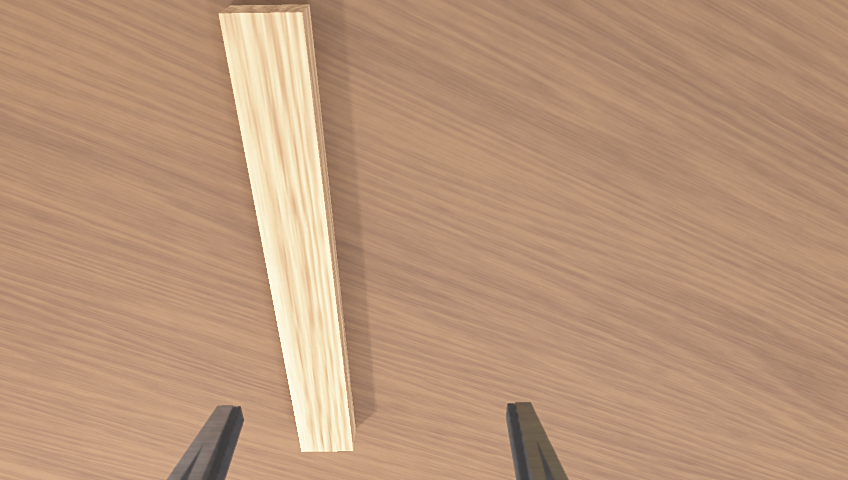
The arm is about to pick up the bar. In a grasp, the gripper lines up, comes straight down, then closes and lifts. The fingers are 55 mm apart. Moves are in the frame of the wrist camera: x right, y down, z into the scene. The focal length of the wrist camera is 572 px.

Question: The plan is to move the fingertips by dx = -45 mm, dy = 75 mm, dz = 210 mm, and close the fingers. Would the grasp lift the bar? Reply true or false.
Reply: true
